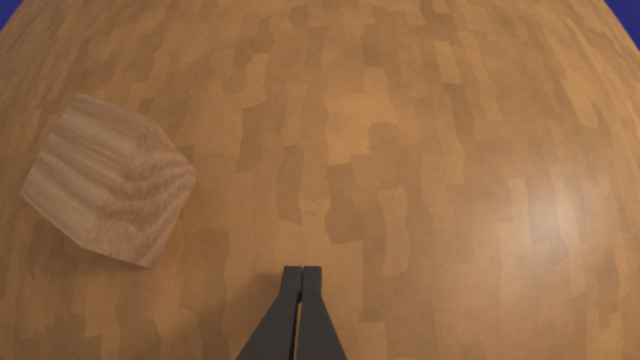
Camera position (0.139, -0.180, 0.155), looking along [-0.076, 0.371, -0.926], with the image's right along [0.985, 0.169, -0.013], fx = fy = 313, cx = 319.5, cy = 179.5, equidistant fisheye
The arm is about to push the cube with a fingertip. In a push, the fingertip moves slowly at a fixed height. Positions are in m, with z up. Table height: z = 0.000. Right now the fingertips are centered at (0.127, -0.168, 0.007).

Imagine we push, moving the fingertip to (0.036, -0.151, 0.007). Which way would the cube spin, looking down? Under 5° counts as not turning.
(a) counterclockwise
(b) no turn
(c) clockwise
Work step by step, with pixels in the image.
The push goes from (303, 272) to (148, 205).
In the image, it goes mostly left.
The center of mass is at (110, 183). Projected to the push's height, it's at (132, 197).
The push's line passes through the center of mass.
Pushing left, through the center of mass, slides it with almost no turn.
Answer: b

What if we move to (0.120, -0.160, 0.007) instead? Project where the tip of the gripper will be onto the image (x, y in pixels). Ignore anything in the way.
(292, 253)
